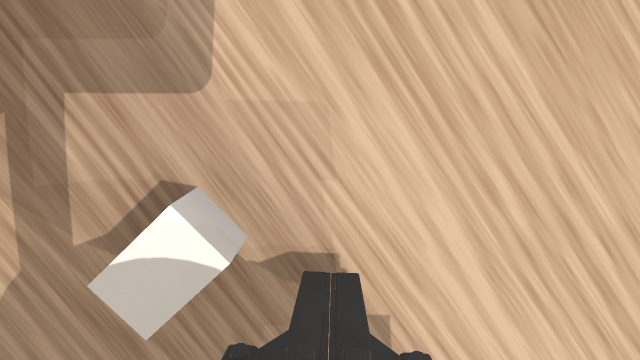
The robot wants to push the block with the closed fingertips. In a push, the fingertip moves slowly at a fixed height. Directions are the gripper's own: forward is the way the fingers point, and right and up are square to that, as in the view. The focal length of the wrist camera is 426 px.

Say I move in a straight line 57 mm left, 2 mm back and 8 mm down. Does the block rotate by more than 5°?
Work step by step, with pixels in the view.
The push goes from (330, 294) to (160, 311).
In the view, it goes mostly left.
The center of mass is at (173, 259).
The push's line passes below the center of mass.
Pushing left, below the center of mass, turns it clockwise.
Answer: Yes
